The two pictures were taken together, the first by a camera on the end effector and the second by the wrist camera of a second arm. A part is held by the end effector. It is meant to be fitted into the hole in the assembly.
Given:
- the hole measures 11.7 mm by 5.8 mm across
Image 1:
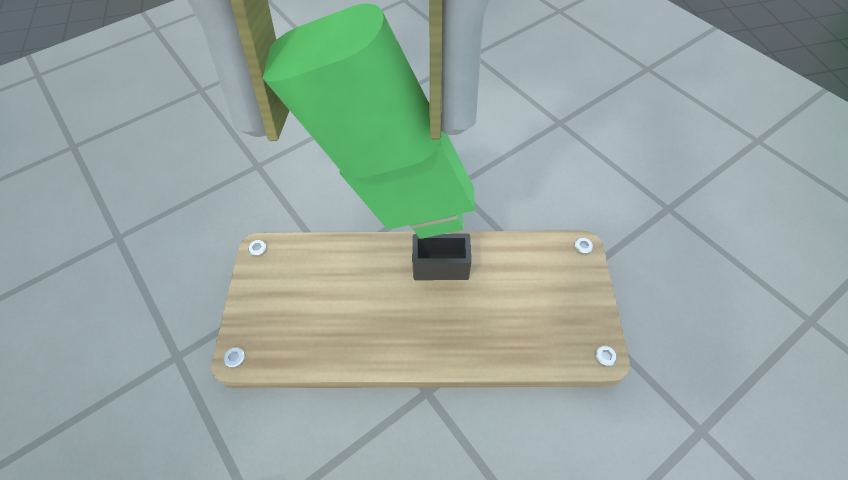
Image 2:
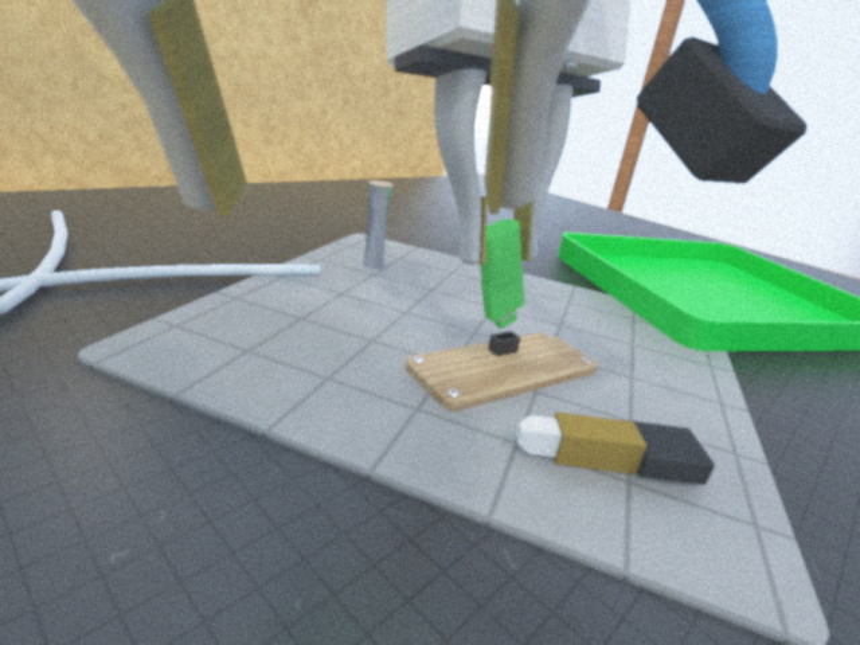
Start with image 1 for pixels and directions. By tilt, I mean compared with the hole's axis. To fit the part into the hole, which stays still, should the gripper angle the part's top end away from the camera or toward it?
Angle the top end 3 degrees away from the camera.
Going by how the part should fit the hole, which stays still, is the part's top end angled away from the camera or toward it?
The top end is angled 3 degrees toward the camera.
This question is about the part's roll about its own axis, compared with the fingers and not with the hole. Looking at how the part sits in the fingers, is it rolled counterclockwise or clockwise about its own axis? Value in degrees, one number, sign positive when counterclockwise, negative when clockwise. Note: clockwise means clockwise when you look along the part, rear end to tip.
0
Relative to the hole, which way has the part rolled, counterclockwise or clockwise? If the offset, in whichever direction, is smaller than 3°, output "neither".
neither
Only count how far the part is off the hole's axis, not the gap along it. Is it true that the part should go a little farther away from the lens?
No
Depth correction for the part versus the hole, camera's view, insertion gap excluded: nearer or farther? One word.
nearer
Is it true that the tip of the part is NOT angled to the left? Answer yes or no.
yes
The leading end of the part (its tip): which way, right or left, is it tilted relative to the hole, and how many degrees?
Right, 21°
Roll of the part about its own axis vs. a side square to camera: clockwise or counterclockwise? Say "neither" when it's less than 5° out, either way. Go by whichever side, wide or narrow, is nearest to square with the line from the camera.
Clockwise
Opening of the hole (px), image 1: [441, 248]
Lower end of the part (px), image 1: [441, 225]
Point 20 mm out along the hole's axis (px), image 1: [443, 197]
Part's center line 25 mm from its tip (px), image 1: [398, 160]
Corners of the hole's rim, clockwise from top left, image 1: [417, 238], [465, 237], [466, 258], [417, 258]
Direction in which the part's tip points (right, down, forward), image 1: [0.37, 0.48, 0.80]
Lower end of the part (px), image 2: [505, 322]
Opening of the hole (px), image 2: [506, 336]
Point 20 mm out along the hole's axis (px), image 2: [514, 300]
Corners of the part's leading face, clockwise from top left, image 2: [495, 325], [510, 316], [516, 320], [500, 329]
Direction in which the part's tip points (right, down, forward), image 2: [0.16, 0.78, 0.60]
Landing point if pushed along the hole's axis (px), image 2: [503, 334]
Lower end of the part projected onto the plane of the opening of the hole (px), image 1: [441, 241]
